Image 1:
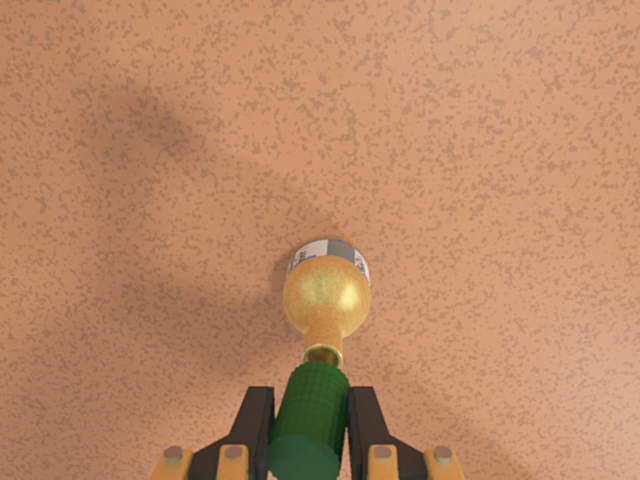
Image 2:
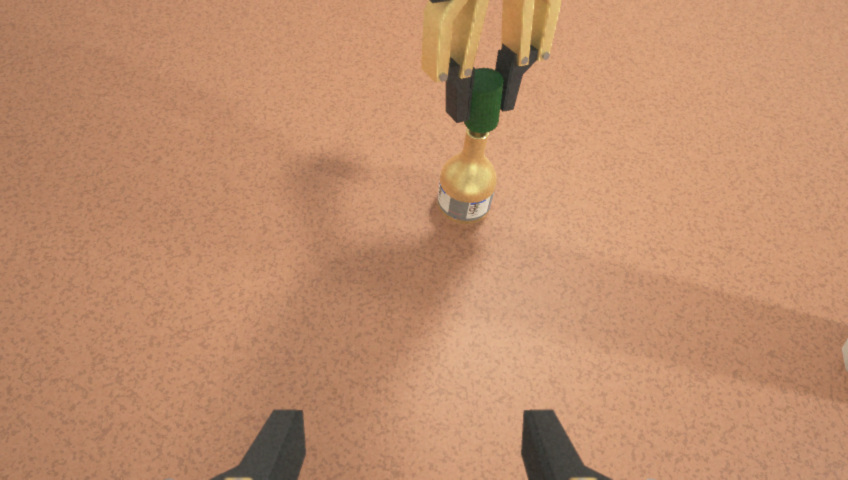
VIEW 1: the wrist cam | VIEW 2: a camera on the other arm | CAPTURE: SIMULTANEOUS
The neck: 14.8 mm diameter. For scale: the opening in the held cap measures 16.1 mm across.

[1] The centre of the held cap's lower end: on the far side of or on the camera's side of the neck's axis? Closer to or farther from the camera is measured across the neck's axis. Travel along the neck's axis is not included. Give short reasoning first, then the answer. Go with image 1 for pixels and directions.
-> Image 1: leading end at (319, 386), neck at (322, 361)
Image 2: leading end at (481, 120), neck at (477, 130)
Let g be the gap along the axis, d the offset away from image 1's camera, and s the offset to the right in image 1
s ≈ -0.4 mm
In image 1 it looks 8.6 mm out along the axis: 0.62 g + 0.78 d = 8.6
In image 2 it looks 6.4 mm out along the axis: 0.75 g - 0.55 d + 0.36 s = 6.4
Solving: g = 10.6 mm, d = 2.6 mm
Answer: far side
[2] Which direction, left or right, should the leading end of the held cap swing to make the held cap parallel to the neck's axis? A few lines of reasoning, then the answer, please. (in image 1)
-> Leading end at (319, 386)
30 mm back along its center line: (303, 458)
If it were straight, that would be at (314, 460)
The difference has a component of 11.1 px left
At about 3.52 px/mm, that's 11.1 / 3.52 = 3.2 mm
Its tail end leans asin(3.2 / 30) = 6° that way, so its leading end points right
Answer: left
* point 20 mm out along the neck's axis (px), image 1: (319, 400)
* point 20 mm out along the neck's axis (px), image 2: (482, 106)
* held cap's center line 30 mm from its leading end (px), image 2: (484, 82)
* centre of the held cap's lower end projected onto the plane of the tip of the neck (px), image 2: (478, 133)
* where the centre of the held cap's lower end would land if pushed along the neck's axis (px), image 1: (320, 366)
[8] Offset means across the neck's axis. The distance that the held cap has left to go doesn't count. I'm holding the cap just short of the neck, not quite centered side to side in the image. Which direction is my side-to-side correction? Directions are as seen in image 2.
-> Leftward.
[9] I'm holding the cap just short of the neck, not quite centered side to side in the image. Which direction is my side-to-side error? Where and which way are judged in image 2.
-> Rightward.
